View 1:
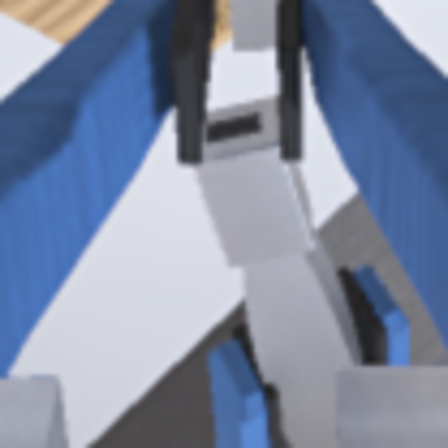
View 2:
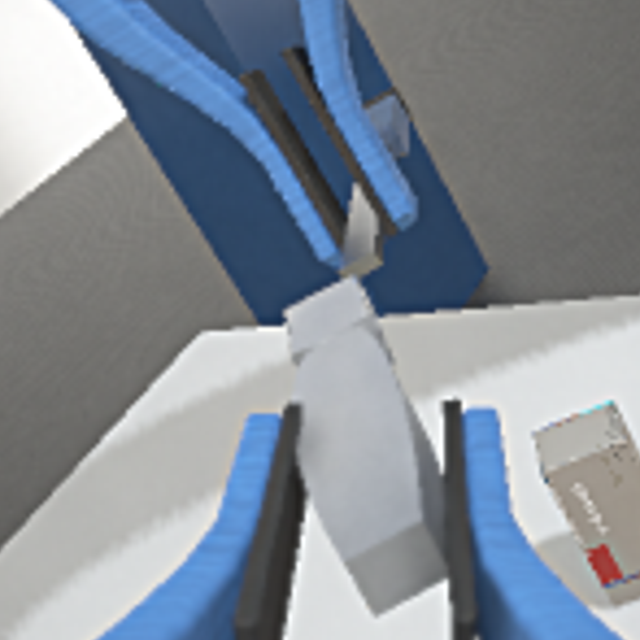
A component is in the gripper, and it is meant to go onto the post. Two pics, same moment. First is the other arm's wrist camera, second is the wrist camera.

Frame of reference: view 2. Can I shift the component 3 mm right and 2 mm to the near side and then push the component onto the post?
Not yet. Tilt the component's rear end 8° left and 6° to the far side, pivoting on its leading end. Roll it 5° counterclockwise, as seen from its rear end. Then make that move, and slide it straight on.
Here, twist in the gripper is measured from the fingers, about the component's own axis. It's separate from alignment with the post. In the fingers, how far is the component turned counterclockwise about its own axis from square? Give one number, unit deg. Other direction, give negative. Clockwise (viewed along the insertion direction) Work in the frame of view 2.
24
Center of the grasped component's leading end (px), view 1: (233, 127)
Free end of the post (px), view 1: (261, 42)
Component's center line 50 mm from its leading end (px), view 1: (332, 417)
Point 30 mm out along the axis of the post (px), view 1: (275, 249)
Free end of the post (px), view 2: (360, 267)
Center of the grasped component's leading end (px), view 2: (331, 313)
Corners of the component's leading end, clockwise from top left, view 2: (283, 309), (354, 272), (378, 317), (308, 353)
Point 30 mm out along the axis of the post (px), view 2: (345, 369)
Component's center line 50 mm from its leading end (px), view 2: (382, 510)
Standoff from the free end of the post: 11 mm
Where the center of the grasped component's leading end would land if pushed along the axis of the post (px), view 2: (337, 279)
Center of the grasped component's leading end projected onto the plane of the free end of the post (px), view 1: (226, 43)
